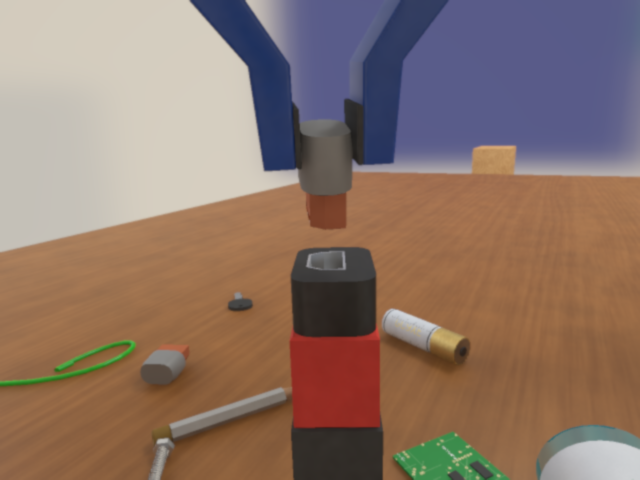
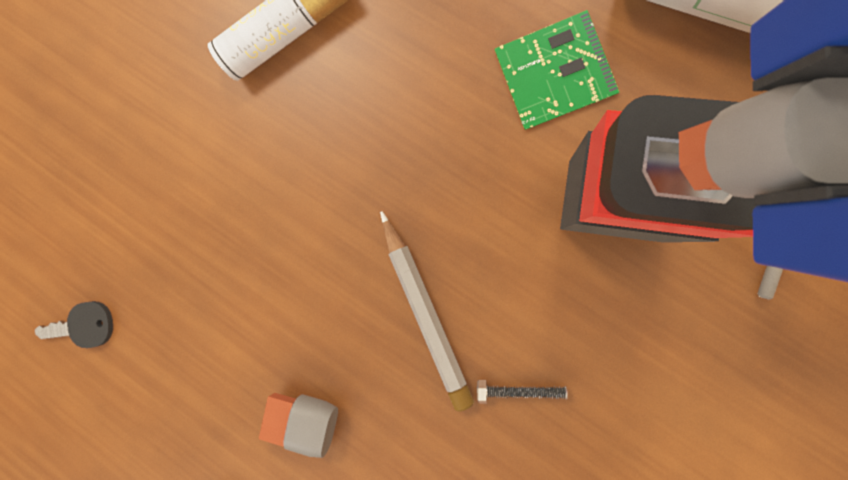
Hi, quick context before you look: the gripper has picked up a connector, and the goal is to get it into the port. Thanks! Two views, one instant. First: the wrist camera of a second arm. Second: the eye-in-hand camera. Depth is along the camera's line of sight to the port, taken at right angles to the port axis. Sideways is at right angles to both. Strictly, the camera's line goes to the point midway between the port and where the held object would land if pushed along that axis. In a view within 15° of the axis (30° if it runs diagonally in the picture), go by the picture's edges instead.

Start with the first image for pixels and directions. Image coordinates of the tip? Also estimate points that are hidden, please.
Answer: (324, 217)

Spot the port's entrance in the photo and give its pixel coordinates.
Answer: (326, 260)

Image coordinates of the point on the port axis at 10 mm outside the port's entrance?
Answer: (325, 233)

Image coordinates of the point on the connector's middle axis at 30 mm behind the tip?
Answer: (323, 132)

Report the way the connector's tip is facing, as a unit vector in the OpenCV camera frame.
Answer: [0.01, 0.89, 0.46]

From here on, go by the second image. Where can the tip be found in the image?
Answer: (727, 161)

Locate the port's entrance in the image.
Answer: (693, 170)

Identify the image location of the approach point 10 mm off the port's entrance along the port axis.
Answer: (708, 164)

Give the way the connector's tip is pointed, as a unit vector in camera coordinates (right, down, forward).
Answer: [-0.07, 0.00, 1.00]

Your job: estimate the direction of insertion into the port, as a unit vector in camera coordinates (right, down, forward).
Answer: [0.17, 0.01, 0.99]

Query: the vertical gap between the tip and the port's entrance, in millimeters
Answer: 16.5 mm

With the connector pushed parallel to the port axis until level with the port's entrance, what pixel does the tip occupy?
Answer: (701, 171)

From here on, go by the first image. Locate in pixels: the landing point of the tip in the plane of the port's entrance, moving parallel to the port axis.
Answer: (326, 261)

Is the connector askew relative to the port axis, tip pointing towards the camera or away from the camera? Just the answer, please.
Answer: Away

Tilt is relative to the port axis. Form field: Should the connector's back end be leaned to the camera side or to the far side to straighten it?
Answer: The back end should be leaned 14° to the far side.

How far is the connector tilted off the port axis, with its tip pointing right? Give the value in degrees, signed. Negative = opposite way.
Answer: -1

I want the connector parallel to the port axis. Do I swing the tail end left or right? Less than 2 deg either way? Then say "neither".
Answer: neither

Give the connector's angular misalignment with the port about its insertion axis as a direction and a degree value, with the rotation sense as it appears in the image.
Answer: anticlockwise 9 deg

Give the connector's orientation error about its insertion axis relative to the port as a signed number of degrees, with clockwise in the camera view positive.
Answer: -9°

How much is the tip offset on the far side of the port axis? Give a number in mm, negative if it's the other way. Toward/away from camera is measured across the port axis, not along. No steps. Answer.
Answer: -1.6

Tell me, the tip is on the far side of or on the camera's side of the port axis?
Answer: Camera's side
